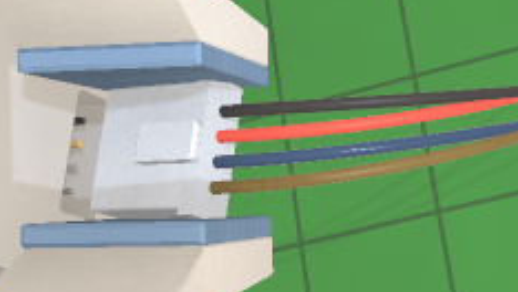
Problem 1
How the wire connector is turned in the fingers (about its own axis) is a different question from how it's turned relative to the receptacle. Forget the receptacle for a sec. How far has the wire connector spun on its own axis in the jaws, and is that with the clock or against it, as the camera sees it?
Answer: 14 degrees with the clock
